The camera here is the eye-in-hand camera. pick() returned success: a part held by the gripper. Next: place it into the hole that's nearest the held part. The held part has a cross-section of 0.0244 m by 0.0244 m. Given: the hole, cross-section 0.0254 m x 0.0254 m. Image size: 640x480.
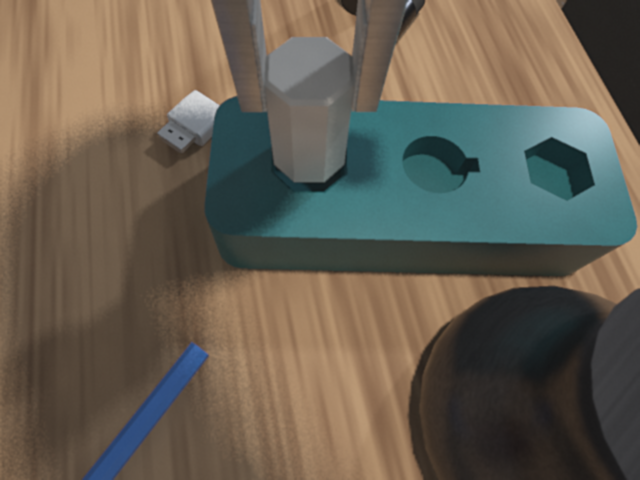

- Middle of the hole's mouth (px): [309, 159]
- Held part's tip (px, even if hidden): [309, 154]
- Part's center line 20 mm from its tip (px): [309, 118]
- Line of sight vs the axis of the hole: 33 degrees
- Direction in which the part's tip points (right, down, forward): [0.00, 0.39, 0.92]
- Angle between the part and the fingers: 0 degrees
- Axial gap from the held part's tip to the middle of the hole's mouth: 2.9 mm
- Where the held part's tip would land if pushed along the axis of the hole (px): [308, 158]
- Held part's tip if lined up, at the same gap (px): [309, 155]

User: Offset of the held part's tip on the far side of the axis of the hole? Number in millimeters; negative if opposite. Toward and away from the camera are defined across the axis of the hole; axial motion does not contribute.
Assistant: 0.4

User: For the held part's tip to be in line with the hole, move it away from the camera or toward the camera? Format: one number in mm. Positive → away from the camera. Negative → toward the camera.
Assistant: -0.4

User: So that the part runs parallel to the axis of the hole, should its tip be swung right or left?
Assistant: Left

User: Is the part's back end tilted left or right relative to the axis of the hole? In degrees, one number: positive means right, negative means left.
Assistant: -3
